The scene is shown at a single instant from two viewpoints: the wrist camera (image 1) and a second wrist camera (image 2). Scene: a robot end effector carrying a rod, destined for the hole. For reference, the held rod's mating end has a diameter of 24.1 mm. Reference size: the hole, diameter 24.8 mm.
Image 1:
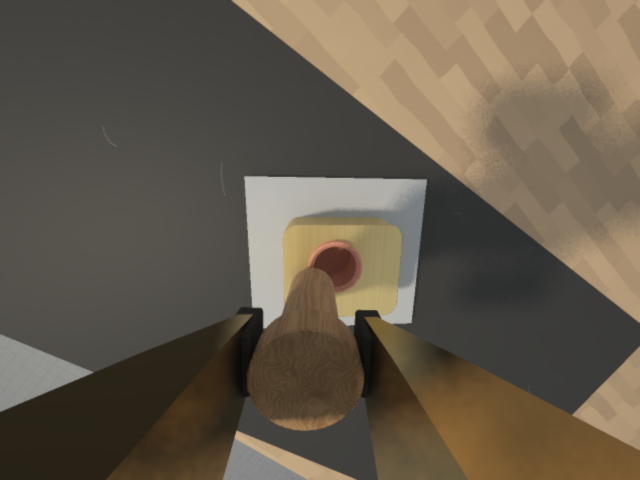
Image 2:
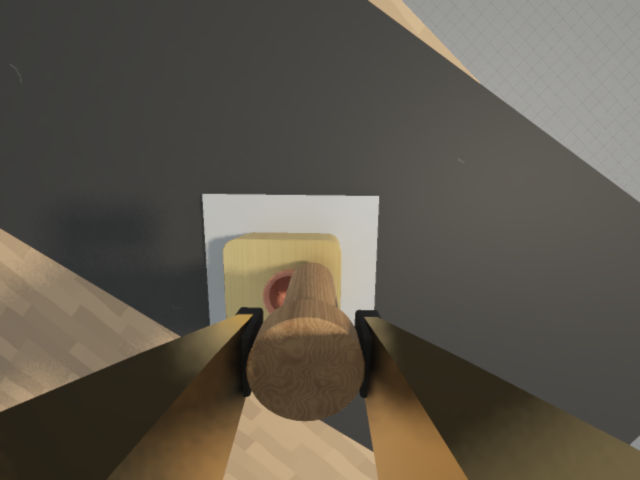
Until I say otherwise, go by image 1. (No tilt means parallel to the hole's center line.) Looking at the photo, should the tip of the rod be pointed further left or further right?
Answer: It should be pointed further left.

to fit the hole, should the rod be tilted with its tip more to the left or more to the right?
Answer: left

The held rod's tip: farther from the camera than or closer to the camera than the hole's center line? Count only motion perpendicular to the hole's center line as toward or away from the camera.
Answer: Farther

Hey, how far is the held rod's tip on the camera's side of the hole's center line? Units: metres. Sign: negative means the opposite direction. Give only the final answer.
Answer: -0.0078

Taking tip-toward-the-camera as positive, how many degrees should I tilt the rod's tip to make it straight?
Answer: 2.9 degrees

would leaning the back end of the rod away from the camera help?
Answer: yes

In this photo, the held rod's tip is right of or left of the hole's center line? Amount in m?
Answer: Left, 0.0149 m

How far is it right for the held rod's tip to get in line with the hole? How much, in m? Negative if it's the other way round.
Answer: 0.0149
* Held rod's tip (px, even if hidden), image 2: (312, 281)
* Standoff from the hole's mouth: 0.0018 m
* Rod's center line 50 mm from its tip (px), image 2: (308, 335)
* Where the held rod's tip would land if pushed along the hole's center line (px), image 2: (312, 280)
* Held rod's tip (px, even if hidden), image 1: (312, 287)
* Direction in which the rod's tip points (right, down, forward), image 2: [-0.03, -0.18, 0.98]
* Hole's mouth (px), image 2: (289, 297)
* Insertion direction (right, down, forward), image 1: [-0.08, -0.22, 0.97]
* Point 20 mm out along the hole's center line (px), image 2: (282, 314)
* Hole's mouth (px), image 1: (335, 268)
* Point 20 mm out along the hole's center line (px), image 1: (340, 283)
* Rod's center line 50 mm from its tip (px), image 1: (308, 343)
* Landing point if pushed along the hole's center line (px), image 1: (312, 285)

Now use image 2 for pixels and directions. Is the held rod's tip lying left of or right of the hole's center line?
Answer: Right

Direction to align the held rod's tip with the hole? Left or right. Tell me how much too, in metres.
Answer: Left, 0.0094 m
